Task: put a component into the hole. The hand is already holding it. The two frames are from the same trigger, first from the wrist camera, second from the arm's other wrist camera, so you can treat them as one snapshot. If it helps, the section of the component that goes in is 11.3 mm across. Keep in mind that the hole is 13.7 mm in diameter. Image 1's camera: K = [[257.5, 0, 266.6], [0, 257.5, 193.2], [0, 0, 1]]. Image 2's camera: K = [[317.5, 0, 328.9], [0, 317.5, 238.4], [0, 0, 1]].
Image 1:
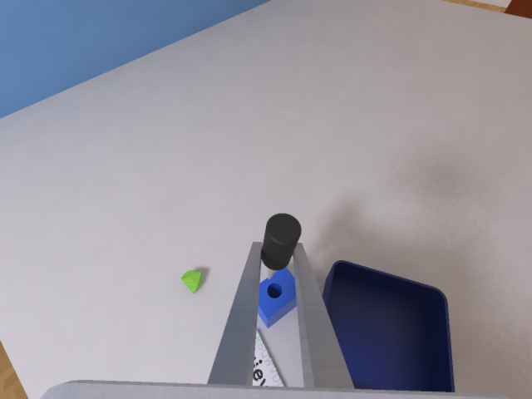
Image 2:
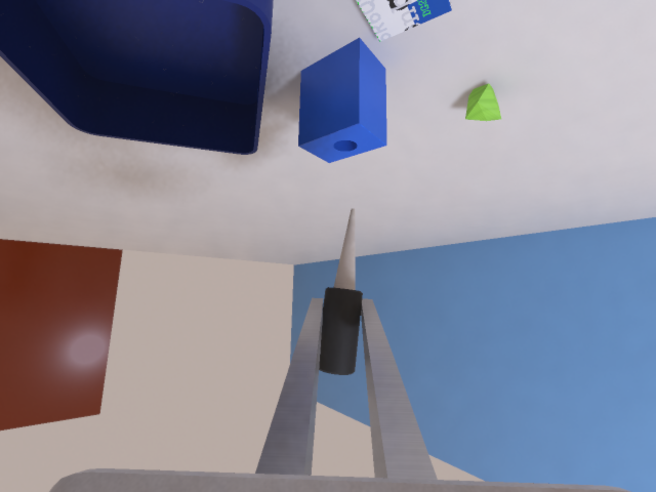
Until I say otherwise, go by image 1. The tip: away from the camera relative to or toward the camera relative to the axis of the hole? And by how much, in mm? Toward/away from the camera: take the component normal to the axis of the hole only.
toward, 1.1 mm
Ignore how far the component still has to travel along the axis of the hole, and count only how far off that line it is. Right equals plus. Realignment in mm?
4.6 mm
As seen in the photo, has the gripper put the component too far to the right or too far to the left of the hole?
It has put it too far to the left.
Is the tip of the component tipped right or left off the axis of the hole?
left
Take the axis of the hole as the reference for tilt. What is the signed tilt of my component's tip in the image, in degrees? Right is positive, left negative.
-6°
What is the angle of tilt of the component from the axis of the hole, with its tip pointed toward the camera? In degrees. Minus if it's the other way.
0
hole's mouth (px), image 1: (274, 290)
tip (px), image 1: (269, 277)
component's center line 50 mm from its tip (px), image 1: (276, 252)
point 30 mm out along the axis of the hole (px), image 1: (274, 279)
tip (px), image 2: (353, 209)
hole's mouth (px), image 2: (345, 146)
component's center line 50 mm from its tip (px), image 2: (342, 301)
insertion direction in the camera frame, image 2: [0.02, -0.98, 0.18]
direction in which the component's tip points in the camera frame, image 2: [0.12, -0.98, 0.19]
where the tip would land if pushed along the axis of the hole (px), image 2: (353, 145)
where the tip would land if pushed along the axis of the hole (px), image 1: (269, 291)
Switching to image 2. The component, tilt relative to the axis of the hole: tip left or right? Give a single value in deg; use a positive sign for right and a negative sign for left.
6
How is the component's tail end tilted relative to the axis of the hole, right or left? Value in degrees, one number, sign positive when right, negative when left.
-6
